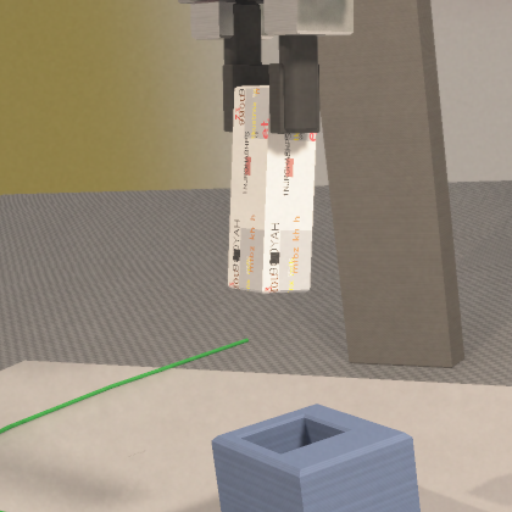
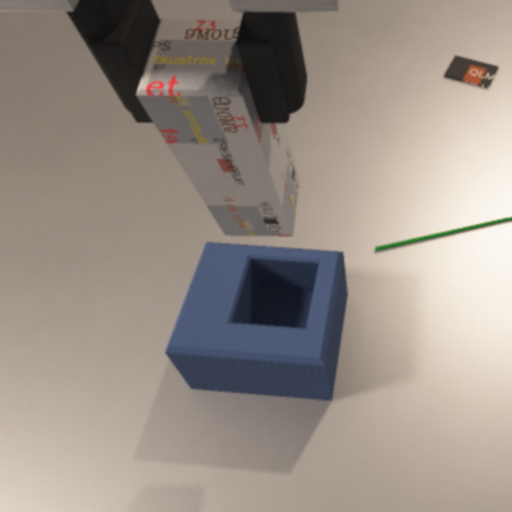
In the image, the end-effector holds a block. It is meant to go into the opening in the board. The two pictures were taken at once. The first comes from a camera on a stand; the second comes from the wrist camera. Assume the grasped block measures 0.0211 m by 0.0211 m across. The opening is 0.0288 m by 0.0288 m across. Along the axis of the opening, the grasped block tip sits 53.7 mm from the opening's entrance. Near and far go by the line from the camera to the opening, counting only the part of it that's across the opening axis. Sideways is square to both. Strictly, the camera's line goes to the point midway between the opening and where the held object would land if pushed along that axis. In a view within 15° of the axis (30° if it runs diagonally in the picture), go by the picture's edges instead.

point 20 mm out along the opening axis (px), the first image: [286, 380]

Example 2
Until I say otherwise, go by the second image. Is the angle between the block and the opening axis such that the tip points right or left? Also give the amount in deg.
4° right

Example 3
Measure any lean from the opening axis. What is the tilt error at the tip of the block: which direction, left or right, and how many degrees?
Right, 4°
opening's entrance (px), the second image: [276, 290]
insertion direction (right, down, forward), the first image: [0.11, 0.97, 0.22]

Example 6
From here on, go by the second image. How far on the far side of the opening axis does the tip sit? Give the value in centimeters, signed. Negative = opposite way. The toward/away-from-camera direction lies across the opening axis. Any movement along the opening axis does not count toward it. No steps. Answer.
-0.16

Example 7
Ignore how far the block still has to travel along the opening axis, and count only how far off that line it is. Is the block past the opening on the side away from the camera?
No

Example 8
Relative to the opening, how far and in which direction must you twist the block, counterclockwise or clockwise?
Twist it 4° clockwise.
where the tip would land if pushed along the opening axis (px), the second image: [286, 290]
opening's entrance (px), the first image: [293, 433]
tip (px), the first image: [268, 289]
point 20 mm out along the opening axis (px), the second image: [268, 262]

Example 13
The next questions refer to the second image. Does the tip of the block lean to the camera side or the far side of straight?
It leans to the far side, by 11°.
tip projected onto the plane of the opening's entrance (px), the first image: [286, 430]
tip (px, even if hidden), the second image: [264, 206]
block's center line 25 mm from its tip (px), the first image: [271, 220]
